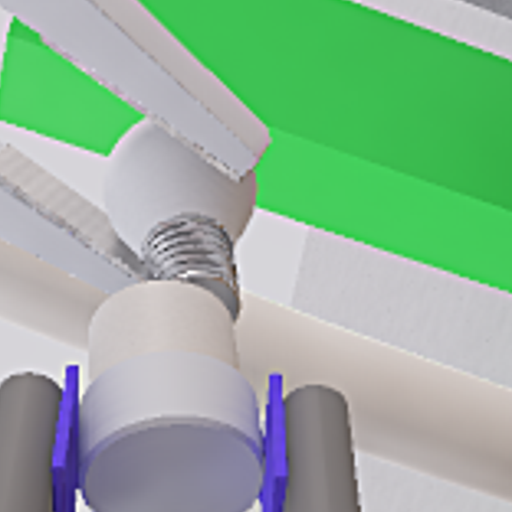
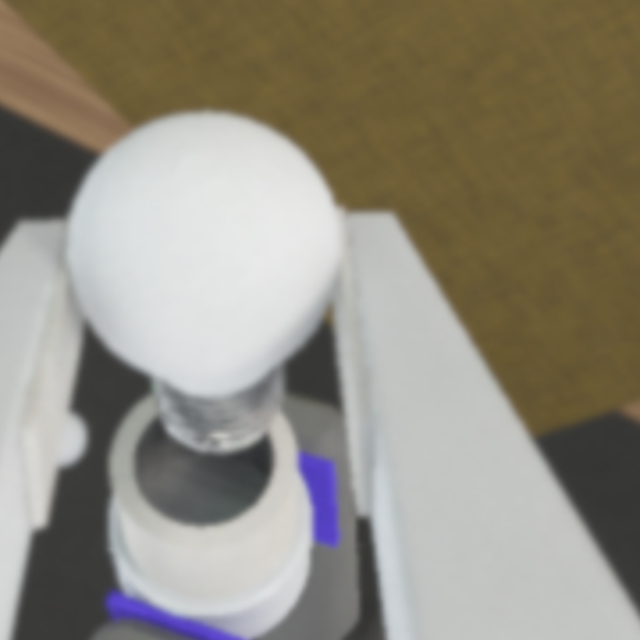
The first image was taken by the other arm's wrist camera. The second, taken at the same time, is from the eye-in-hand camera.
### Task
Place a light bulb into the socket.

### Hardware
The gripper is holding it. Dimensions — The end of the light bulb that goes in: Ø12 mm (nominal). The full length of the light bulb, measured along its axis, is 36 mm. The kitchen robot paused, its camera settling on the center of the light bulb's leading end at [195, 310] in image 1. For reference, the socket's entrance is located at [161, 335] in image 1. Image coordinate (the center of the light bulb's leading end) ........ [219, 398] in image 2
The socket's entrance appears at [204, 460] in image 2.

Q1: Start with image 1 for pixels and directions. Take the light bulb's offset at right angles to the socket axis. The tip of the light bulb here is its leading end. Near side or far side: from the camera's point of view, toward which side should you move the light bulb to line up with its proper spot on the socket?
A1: Near side
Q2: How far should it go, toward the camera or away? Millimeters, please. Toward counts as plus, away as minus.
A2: +0.7 mm
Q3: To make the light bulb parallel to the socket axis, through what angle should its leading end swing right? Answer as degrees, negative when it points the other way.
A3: 0
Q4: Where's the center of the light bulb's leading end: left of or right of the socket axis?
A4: right
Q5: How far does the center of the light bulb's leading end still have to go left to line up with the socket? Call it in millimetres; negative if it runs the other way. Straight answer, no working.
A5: 4.4
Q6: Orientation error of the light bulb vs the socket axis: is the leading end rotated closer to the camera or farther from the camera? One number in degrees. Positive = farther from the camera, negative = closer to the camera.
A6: 0
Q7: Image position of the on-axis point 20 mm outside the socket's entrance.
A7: [152, 232]
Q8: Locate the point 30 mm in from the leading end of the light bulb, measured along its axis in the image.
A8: [177, 169]
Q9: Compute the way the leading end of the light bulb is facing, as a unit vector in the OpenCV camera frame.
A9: [0.09, 0.73, -0.68]
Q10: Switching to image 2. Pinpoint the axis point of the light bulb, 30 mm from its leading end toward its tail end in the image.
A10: [202, 214]
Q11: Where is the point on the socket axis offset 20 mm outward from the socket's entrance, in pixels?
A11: [192, 356]
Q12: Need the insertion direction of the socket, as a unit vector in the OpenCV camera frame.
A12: [-0.03, 0.55, 0.83]
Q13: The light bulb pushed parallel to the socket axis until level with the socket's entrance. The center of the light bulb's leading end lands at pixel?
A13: [221, 420]
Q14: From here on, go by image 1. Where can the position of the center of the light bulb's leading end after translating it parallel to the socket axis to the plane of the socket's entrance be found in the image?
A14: [197, 335]
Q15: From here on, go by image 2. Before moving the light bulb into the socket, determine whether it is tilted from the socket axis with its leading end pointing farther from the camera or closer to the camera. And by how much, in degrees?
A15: 0°
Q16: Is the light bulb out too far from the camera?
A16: Yes
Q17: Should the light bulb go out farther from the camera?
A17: No
